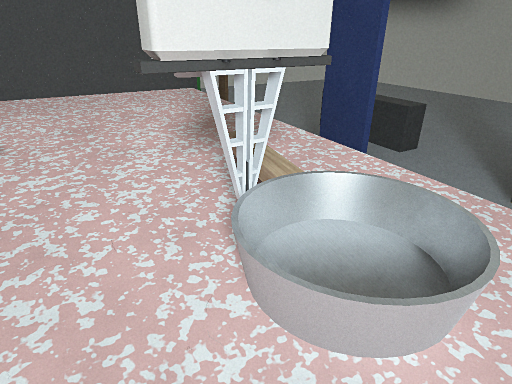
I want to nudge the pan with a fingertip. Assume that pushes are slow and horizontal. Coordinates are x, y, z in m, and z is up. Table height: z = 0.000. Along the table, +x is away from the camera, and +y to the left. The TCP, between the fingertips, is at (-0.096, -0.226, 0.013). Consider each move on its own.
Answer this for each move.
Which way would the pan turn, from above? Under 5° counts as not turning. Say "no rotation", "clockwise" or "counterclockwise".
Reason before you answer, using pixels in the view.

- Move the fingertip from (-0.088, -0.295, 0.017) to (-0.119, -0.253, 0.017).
Center of mass: (335, 241)
Path: (339, 190) to (285, 210)
Looking along the push, its line passes 0.040 m right of the center of mass.
Pushing on the right turns it counterclockwise.
Answer: counterclockwise

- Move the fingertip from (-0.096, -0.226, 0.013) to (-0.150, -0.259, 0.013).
Center of mass: (335, 241)
Path: (244, 198) to (300, 241)
Looking along the push, its line passes 0.018 m right of the center of mass.
Pushing on the right turns it counterclockwise.
Answer: counterclockwise

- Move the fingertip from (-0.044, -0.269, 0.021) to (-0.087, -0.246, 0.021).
Center of mass: (335, 241)
Path: (297, 163) to (272, 183)
Looking along the push, its line passes 0.060 m right of the center of mass.
Pushing on the right turns it counterclockwise.
Answer: counterclockwise
